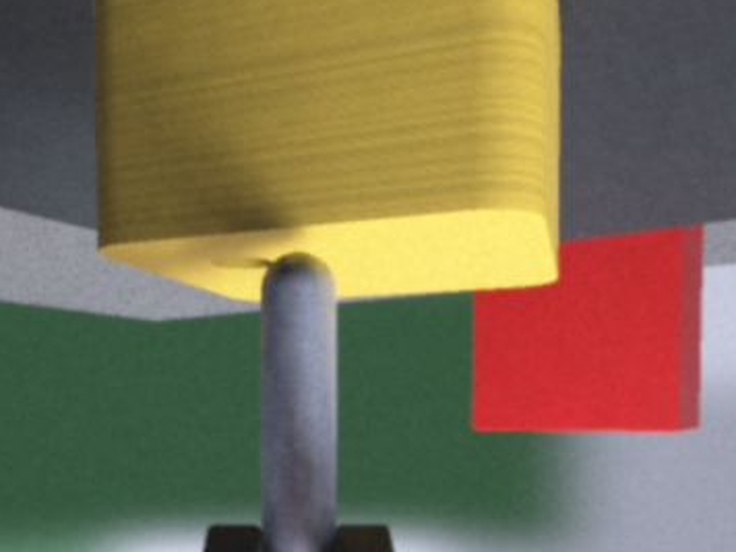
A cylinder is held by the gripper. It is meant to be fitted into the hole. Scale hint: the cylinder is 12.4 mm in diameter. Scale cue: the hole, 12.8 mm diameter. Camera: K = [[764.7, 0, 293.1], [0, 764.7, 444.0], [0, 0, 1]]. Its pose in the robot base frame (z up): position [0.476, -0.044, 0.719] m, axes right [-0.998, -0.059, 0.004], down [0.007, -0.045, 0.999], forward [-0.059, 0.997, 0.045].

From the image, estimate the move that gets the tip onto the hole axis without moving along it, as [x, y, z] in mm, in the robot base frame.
[9.1, 31.3, 0.0]

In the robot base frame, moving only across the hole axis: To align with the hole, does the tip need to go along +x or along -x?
+x

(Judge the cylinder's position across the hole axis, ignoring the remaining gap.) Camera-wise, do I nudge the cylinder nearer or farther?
farther

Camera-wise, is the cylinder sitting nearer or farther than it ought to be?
nearer

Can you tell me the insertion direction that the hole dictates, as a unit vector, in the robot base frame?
[0.00, 0.00, -1.00]

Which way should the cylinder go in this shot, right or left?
It should go left.

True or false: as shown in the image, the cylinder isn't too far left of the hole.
True

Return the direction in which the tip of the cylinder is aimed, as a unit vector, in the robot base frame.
[0.00, -0.04, -1.00]

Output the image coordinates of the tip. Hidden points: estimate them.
[298, 252]

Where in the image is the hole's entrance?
[243, 263]

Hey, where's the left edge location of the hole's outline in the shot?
[211, 263]

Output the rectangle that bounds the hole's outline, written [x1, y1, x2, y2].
[211, 257, 274, 269]

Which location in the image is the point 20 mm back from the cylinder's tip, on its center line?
[298, 376]

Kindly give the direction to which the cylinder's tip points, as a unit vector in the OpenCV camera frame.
[0.00, -1.00, -0.08]

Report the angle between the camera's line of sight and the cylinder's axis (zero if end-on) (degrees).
81

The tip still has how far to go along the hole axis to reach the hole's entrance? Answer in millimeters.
4 mm

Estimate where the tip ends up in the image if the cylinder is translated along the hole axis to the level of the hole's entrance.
[298, 226]

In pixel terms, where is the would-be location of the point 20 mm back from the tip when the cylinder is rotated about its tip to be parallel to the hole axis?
[298, 376]

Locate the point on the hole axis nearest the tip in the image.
[243, 284]
